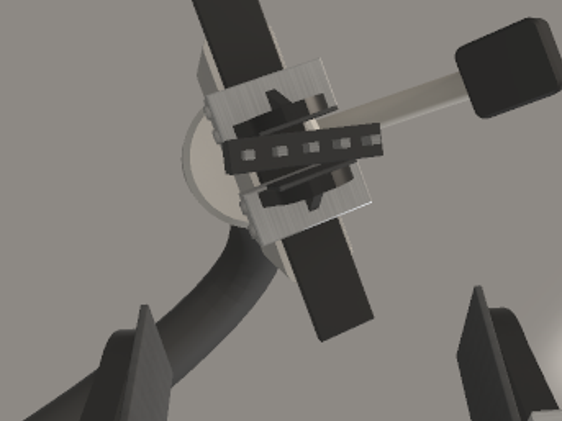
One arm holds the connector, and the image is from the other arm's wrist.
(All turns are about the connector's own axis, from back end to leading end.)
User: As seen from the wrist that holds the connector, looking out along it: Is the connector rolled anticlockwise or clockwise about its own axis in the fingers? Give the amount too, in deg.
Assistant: Anticlockwise, 13 degrees
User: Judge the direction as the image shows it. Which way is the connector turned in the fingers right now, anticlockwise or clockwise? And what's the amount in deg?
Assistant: Clockwise, 13 degrees
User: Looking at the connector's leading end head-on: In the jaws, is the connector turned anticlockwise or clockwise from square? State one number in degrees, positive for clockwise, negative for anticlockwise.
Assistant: 13
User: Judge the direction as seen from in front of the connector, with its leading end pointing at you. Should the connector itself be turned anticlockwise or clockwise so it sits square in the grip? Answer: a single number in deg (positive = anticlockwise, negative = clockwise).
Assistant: 13
